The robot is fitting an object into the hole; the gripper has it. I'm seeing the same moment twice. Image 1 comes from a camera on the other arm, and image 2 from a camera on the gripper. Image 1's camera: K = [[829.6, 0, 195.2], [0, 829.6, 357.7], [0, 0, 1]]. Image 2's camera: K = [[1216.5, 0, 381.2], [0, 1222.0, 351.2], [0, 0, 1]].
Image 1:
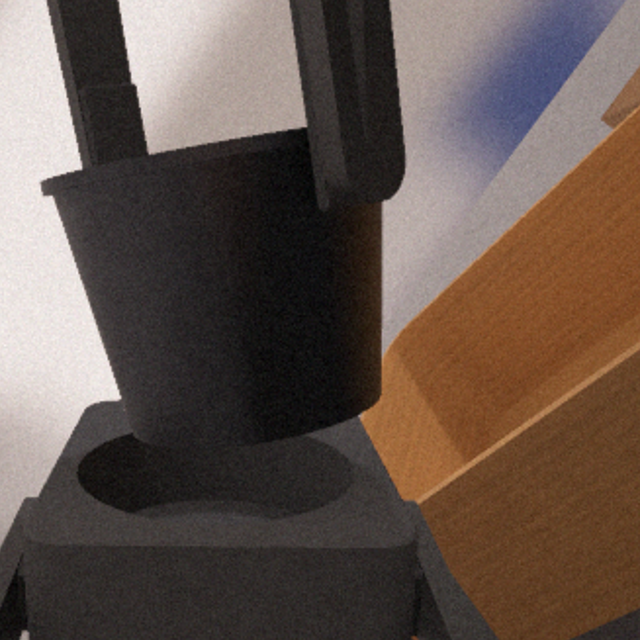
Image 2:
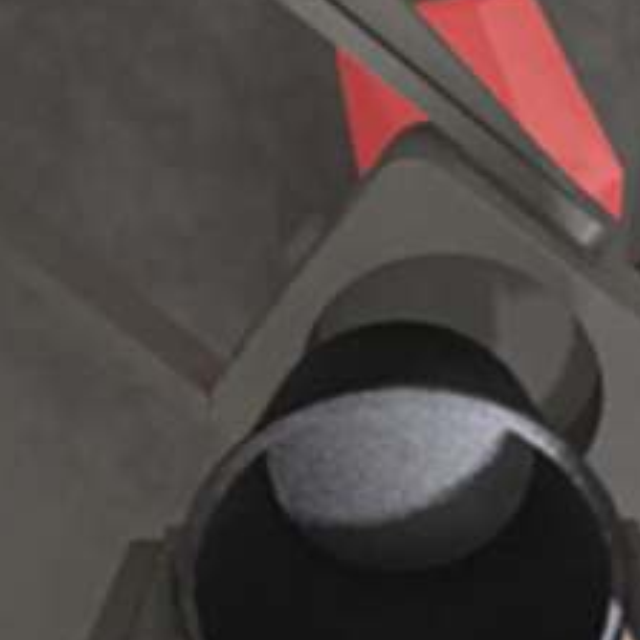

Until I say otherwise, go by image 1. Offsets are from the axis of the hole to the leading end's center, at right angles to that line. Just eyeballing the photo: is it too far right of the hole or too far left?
It's too far right.
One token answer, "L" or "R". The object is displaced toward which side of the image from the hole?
R
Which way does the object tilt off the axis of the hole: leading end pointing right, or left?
Right
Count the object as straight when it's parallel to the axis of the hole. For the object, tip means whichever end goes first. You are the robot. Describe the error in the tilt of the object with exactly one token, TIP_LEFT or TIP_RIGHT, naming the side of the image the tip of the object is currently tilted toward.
TIP_RIGHT
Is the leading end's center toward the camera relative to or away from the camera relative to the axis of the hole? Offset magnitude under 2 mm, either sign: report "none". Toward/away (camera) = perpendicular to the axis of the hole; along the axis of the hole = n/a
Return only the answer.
Toward
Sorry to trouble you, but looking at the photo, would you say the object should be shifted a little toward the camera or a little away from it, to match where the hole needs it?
away
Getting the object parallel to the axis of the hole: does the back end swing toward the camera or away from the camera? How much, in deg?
Toward, 2°
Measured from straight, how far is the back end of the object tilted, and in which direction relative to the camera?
2°, away from the camera
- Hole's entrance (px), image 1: (215, 465)
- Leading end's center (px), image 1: (254, 406)
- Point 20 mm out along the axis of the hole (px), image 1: (215, 352)
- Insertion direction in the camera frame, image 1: [0.00, 0.97, 0.24]
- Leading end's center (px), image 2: (400, 451)
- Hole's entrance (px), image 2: (448, 394)
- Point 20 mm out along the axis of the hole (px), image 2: (435, 464)
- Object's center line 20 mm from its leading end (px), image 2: (401, 517)
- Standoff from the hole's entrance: 11.5 mm
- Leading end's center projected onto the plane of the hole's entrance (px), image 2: (409, 413)
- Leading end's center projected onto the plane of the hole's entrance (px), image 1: (254, 471)
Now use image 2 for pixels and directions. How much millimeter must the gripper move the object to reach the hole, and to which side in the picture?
5.3 mm to the right
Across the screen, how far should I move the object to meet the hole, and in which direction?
5.3 mm to the right
